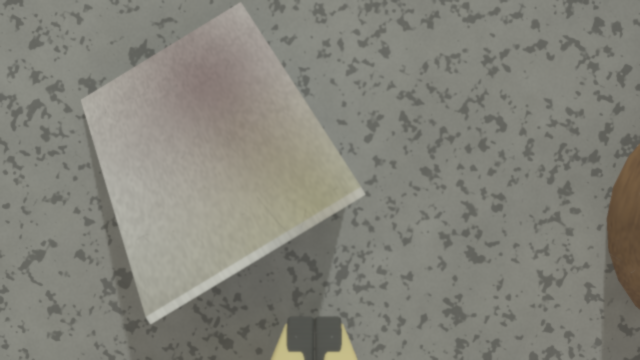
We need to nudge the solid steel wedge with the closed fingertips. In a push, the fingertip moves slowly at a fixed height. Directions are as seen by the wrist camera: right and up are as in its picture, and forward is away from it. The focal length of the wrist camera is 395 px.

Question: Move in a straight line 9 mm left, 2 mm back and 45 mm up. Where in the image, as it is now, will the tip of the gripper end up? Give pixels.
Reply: (280, 154)

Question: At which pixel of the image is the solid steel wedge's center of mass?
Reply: (226, 169)

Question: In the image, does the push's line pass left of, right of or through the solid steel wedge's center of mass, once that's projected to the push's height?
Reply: Right of it

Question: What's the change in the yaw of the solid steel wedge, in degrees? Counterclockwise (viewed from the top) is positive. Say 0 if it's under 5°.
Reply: 22
